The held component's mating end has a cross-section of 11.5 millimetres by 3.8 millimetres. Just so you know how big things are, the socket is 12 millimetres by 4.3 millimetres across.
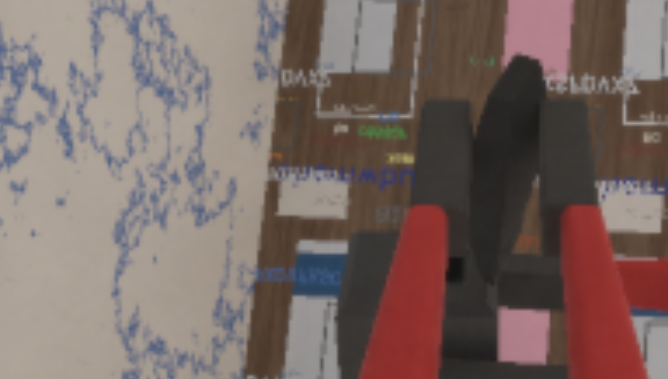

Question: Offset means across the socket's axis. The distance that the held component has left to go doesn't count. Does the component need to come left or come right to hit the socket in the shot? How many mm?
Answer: Left, 7 mm

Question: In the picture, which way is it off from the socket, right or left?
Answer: right

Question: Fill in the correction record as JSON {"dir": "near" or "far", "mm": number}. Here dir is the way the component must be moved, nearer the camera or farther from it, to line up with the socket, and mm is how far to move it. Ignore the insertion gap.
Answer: {"dir": "far", "mm": 5}

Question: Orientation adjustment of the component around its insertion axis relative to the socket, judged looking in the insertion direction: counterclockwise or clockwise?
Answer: counterclockwise

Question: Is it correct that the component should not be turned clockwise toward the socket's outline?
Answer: Yes

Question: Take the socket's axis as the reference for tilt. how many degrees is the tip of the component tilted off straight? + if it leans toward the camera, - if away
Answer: -12.1°

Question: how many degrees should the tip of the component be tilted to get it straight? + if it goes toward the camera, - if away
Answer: +12.1°

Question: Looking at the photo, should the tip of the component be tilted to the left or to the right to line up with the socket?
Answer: To the right.

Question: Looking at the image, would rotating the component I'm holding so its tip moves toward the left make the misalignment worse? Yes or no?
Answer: Yes
